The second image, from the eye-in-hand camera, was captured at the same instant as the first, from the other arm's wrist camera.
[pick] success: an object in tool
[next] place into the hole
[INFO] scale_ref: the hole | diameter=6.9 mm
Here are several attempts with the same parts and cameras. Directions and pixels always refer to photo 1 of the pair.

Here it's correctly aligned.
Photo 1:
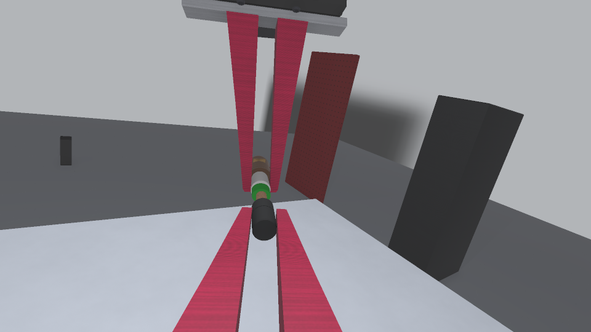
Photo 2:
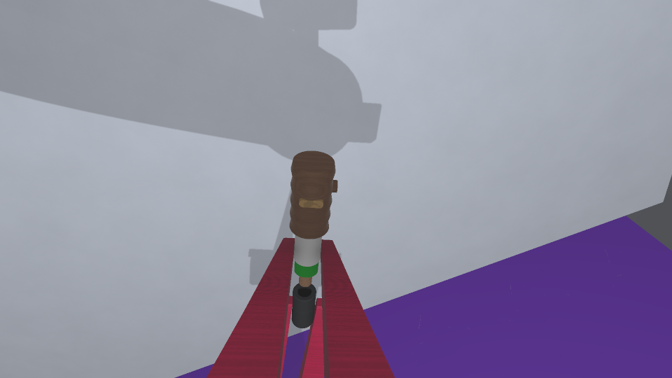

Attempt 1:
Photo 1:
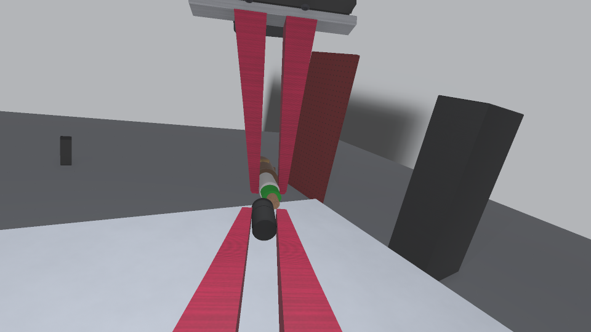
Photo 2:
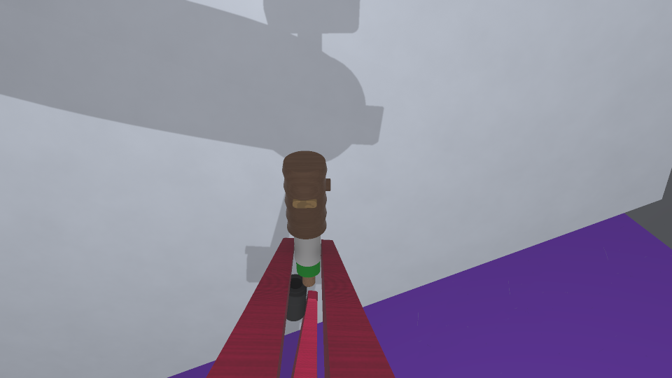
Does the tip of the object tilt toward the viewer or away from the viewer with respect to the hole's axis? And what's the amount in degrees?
away, 1 degree
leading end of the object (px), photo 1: (274, 204)

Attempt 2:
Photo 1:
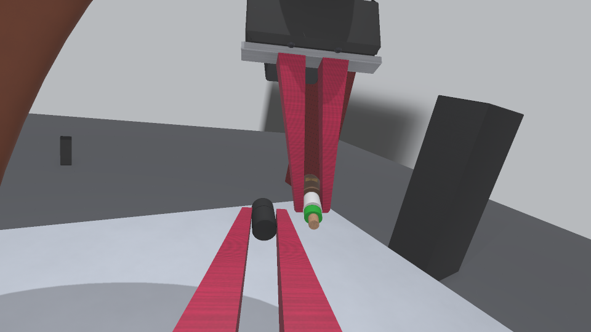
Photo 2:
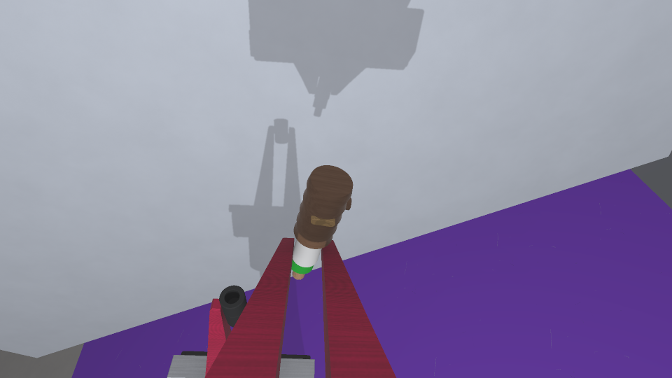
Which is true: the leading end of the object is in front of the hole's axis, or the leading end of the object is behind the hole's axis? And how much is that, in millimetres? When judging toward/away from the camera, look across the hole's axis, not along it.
behind, 20.7 mm
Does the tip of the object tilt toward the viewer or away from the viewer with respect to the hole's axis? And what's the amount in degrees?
toward, 3 degrees
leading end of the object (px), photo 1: (313, 225)

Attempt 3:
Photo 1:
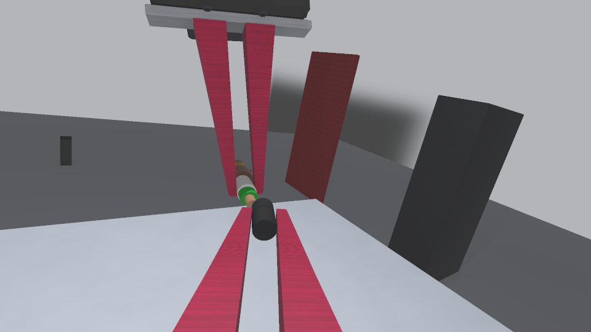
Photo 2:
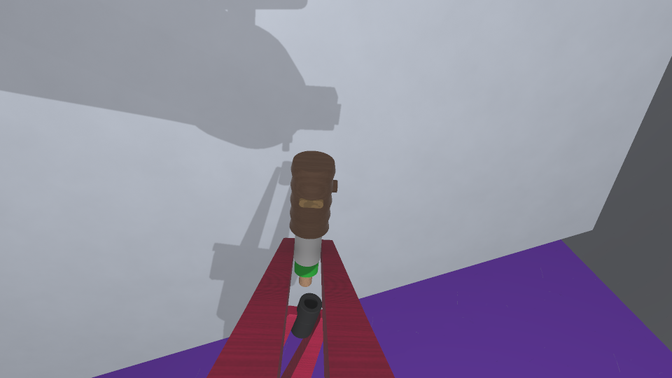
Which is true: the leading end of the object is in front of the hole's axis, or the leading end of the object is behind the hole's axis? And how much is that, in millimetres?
behind, 3.1 mm
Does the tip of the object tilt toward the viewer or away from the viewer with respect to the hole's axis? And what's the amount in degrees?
0 degrees
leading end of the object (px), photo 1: (252, 205)

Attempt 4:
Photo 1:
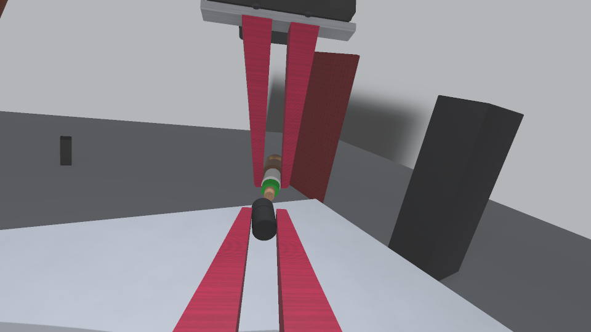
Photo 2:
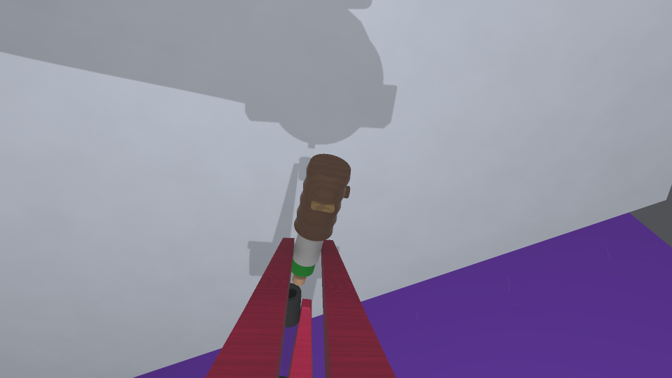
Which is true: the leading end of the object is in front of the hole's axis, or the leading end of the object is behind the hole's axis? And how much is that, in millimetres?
in front, 0.6 mm
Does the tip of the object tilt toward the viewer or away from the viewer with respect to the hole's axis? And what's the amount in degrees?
toward, 2 degrees
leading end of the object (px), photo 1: (268, 196)

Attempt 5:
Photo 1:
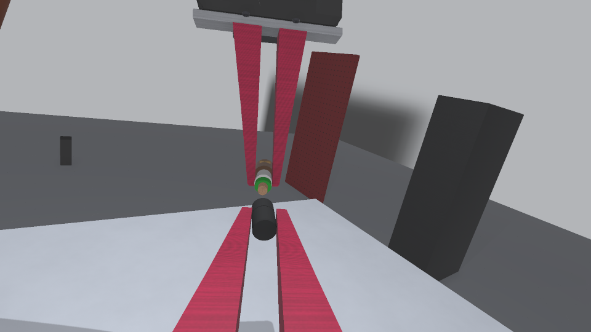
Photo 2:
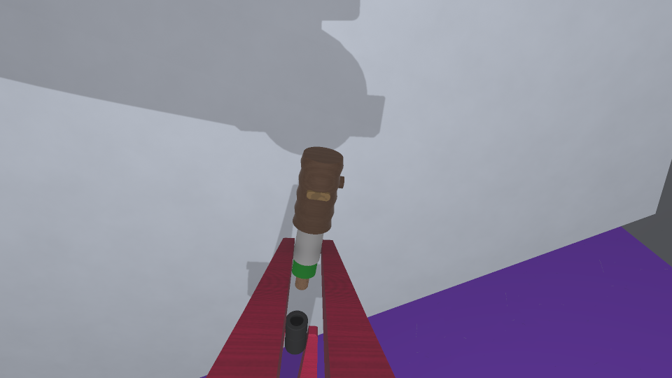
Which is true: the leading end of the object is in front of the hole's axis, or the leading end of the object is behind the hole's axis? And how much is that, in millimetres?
behind, 1.2 mm
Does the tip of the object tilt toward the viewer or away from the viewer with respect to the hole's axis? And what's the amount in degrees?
toward, 7 degrees
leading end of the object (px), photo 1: (262, 190)
